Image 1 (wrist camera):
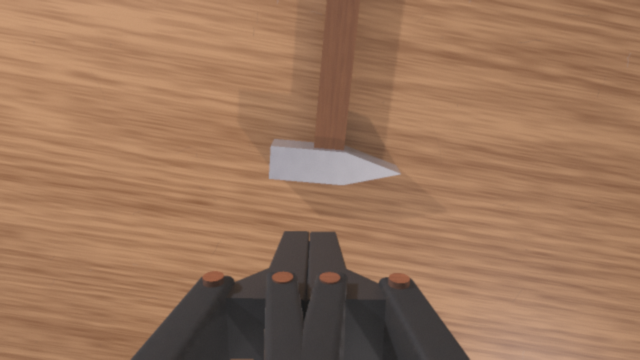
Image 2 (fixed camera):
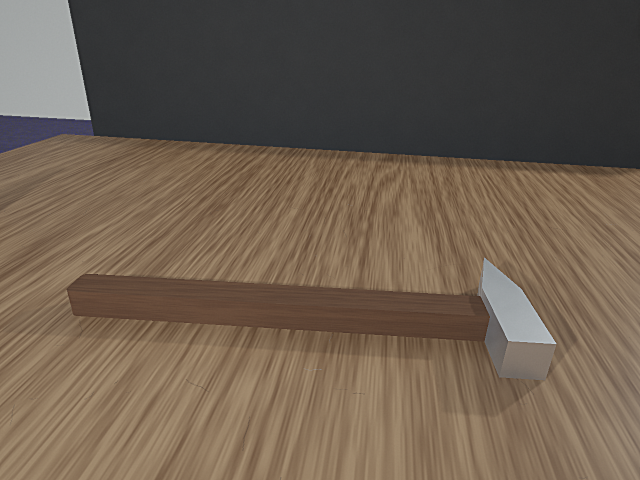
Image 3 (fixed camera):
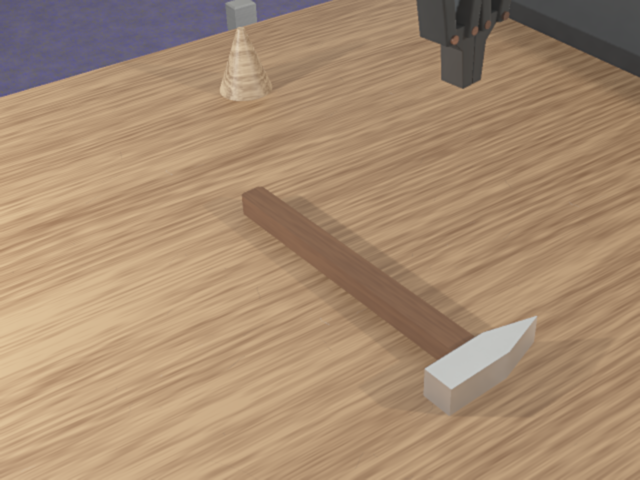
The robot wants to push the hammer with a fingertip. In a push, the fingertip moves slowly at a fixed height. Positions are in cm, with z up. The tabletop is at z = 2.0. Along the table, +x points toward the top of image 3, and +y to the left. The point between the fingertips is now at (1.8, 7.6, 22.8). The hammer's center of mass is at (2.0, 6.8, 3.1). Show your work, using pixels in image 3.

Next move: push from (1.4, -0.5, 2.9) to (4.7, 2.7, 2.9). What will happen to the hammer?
Center of mass: (455, 349)
Path: (568, 355) to (511, 323)
Looking along the push, its line passes 4.8 cm right of the center of mass.
Pushing on the right turns it counterclockwise.
Answer: It slides, and turns counterclockwise by about 25° (seen from above).
